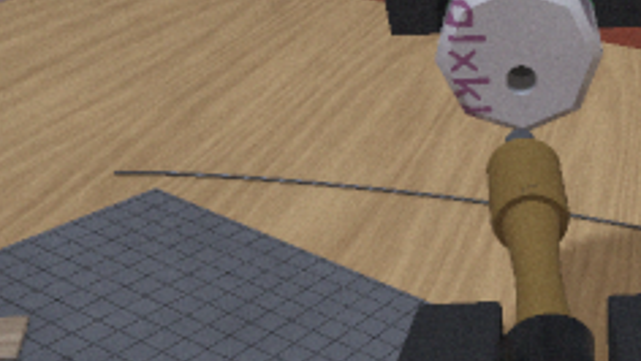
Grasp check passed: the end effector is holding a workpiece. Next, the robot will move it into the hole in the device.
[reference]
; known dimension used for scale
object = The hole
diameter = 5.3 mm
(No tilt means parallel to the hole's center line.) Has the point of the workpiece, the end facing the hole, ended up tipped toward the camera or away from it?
Toward the camera
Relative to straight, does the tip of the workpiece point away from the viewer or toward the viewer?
toward
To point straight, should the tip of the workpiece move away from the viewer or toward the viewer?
away
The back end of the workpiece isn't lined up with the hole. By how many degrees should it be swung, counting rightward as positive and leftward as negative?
-4°
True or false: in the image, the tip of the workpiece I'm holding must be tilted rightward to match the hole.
True
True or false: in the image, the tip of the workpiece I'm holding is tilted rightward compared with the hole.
False
